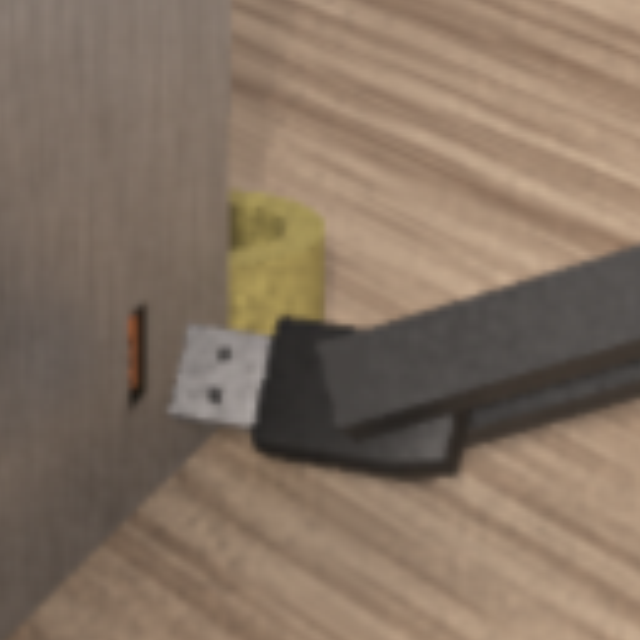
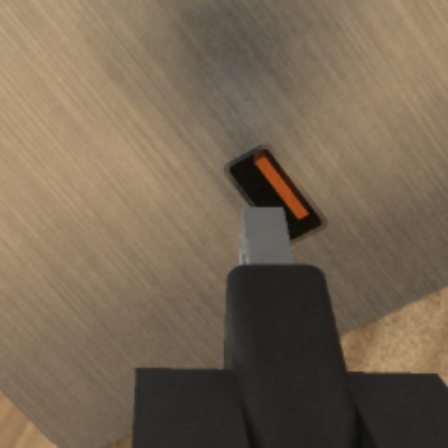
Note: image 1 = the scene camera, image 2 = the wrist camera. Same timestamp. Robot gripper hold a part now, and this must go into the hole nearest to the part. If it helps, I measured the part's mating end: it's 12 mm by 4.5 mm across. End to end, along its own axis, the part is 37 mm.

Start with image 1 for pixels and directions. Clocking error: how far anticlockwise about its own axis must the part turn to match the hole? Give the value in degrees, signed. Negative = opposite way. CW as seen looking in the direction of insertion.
+34

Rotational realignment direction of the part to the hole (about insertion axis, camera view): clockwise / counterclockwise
counterclockwise

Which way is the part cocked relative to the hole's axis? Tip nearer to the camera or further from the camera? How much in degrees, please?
0 deg

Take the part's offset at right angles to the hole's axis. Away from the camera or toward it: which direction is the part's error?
Toward the camera.
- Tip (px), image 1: [183, 371]
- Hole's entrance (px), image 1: [136, 355]
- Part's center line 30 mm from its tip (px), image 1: [409, 409]
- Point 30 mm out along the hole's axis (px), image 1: [358, 391]
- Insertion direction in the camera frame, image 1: [-0.88, -0.15, 0.46]
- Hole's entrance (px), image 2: [276, 196]
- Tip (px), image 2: [259, 250]
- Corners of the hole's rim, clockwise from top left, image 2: [226, 168], [266, 146], [324, 223], [285, 243]
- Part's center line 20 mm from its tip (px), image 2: [281, 395]
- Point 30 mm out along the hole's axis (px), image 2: [314, 403]
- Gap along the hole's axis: 7.7 mm
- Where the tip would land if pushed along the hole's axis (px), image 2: [253, 207]
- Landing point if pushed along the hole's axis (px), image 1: [127, 362]
